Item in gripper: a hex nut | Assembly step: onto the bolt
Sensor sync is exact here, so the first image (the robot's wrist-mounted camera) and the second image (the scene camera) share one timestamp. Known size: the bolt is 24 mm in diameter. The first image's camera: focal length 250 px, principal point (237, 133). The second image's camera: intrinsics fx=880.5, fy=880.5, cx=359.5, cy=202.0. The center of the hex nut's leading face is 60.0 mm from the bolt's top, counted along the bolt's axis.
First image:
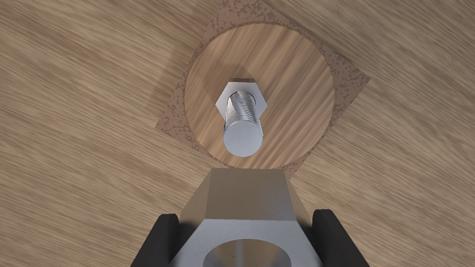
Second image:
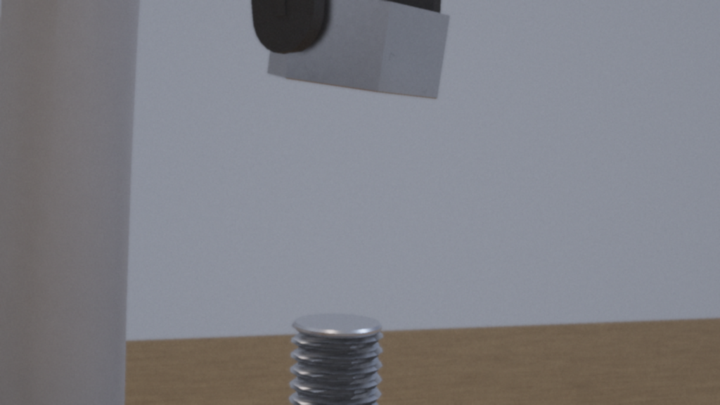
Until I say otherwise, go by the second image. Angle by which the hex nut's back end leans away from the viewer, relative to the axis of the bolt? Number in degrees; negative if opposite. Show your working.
If it were straight, the hex nut would be seen about 94° from end-on
It's seen about 89° from end-on
Its back end leans 94 - 89 = 5° toward the viewer, so its leading end points away from the viewer
Final answer: -5

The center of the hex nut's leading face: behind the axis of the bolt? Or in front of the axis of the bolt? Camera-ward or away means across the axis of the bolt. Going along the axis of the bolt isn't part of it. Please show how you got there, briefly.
The second image: leading end at (350, 86), bolt at (337, 321)
The first image: leading end at (245, 211), bolt at (242, 139)
Let g be the gap along the axis, d the offset away from the second image's camera, and s the offset to the right in the second image
s ≈ 1.2 mm
In the second image it looks 58.5 mm out along the axis: 0.98 g + 0.2 d = 58.5
In the first image it looks -0.1 mm across the axis (right is positive): 0.77 d + 0.63 s = -0.1
Solving: g = 59.9 mm, d = -1.1 mm
Final answer: In front
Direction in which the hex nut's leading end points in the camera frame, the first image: [0.00, -0.49, 0.87]
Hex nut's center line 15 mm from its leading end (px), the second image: (358, 26)
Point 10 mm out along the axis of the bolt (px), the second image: (338, 282)
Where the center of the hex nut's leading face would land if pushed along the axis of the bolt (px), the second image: (342, 322)
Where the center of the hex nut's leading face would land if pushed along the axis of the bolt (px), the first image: (242, 142)
